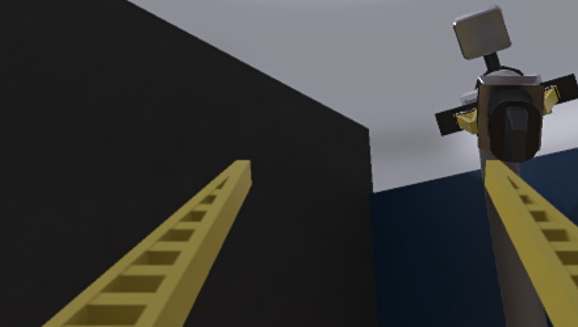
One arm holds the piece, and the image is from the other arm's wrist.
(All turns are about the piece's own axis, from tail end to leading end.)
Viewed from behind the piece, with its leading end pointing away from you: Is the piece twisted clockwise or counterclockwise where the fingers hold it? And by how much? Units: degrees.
19° counterclockwise
